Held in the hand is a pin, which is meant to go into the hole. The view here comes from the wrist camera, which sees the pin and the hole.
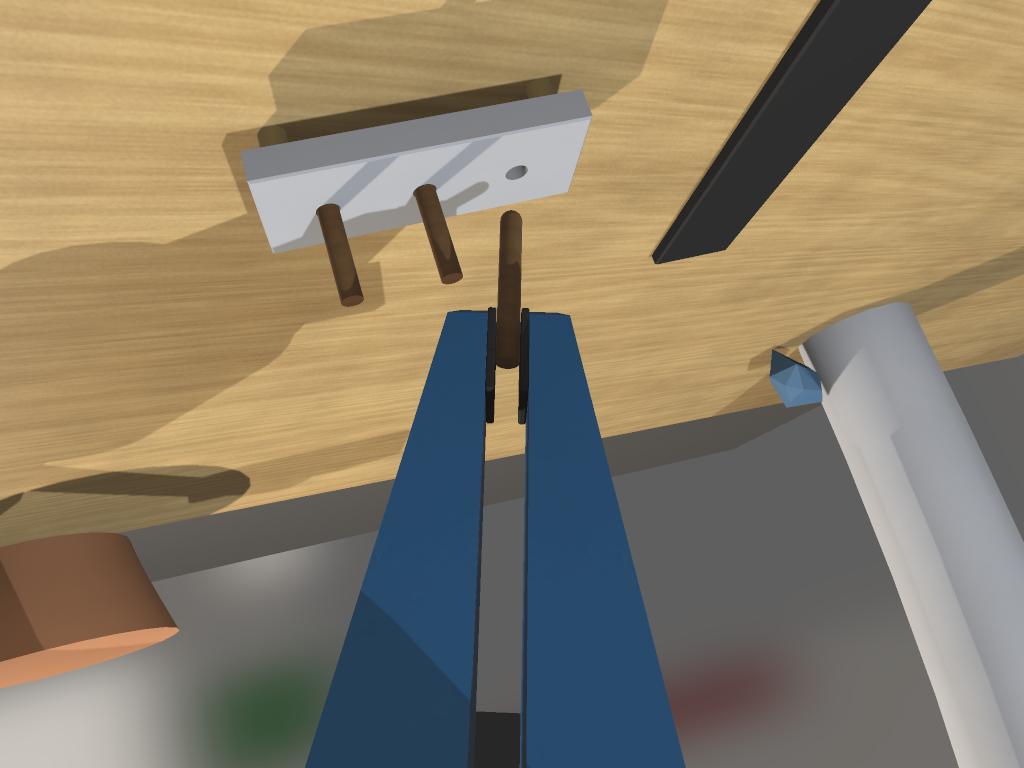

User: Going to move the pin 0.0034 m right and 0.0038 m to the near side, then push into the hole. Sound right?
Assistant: Not yet. That move goes the wrong way. Swing the pin's back end 16° right and 13° to the far side, pivoting on its tip. Shift the pin 0.0034 m right and 0.0038 m to the far side. Then slide it straight in.
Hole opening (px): (516, 172)
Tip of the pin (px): (511, 212)
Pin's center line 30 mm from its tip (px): (507, 356)
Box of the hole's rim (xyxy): [505, 165, 527, 179]
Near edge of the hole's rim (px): (514, 166)
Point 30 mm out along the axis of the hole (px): (566, 312)
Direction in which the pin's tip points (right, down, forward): [0.02, -0.89, 0.45]
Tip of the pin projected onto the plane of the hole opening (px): (496, 168)
